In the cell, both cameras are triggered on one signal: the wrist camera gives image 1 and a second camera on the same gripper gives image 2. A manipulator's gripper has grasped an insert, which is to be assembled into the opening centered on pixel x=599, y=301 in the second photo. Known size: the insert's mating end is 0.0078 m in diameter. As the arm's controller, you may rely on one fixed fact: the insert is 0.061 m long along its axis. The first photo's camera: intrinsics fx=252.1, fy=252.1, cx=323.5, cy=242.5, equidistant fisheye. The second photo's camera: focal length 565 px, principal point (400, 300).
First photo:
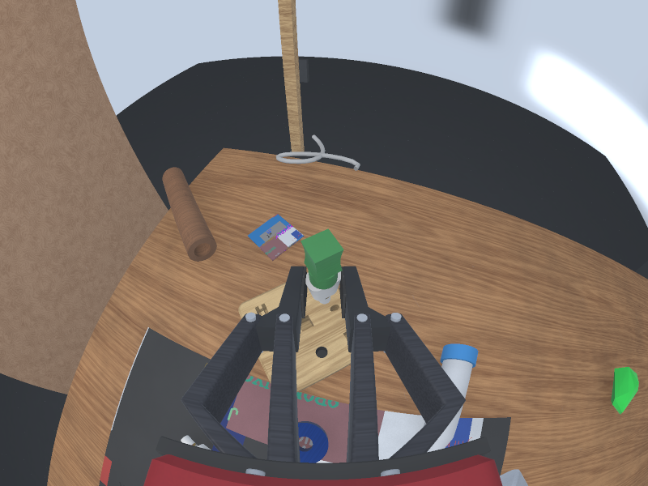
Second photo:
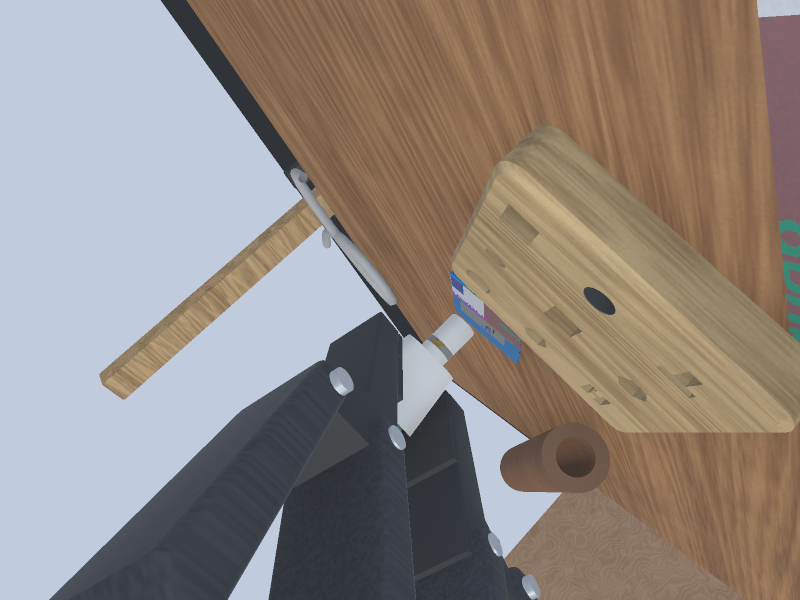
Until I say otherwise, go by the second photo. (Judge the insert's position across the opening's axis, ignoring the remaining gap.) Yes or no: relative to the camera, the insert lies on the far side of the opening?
Yes
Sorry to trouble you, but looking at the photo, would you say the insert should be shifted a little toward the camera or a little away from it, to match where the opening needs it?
toward
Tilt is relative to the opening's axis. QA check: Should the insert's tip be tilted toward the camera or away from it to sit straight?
The tip should be tilted 2.4° away from the camera.
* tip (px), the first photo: (324, 298)
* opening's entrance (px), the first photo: (321, 352)
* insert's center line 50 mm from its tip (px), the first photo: (322, 257)
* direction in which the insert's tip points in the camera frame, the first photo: [0.02, 0.60, 0.80]
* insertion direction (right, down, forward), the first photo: [0.01, 0.57, 0.82]
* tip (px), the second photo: (463, 324)
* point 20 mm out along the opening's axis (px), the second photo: (539, 364)
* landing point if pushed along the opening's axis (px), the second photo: (509, 278)
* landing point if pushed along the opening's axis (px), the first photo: (324, 308)
